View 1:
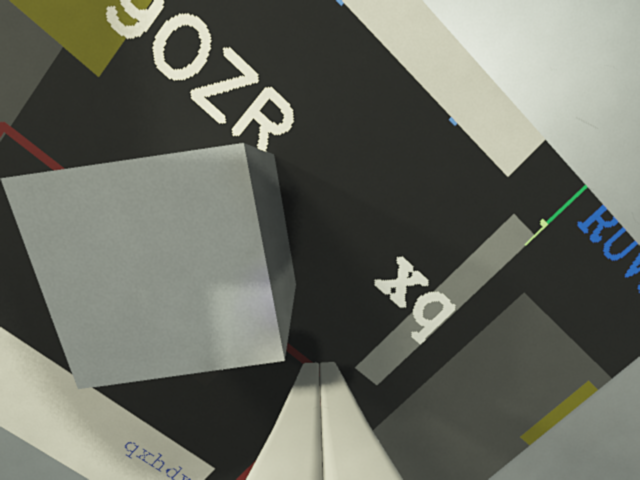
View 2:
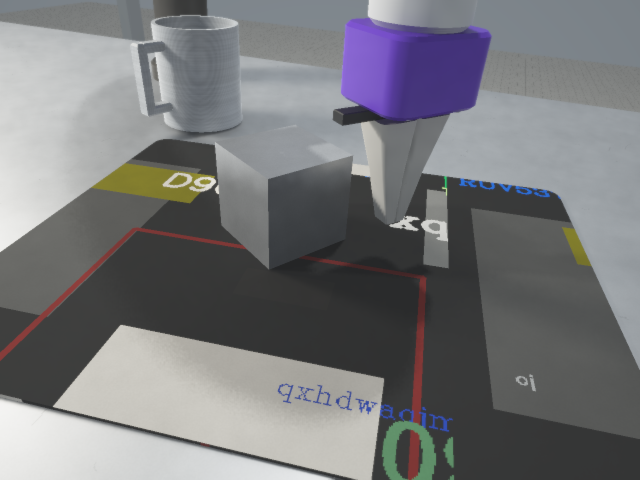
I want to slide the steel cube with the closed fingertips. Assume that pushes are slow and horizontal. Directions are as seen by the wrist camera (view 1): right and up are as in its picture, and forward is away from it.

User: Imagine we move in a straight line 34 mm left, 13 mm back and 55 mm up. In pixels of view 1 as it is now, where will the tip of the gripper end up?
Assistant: (229, 243)

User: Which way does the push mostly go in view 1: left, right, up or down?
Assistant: up

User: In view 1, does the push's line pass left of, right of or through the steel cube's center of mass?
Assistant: Right of it

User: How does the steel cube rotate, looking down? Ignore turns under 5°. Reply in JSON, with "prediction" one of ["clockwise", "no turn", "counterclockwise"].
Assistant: {"prediction": "counterclockwise"}

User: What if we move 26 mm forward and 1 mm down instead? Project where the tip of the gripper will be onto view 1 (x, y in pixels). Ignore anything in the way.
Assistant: (319, 353)

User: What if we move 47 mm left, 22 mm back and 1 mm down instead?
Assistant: (182, 404)
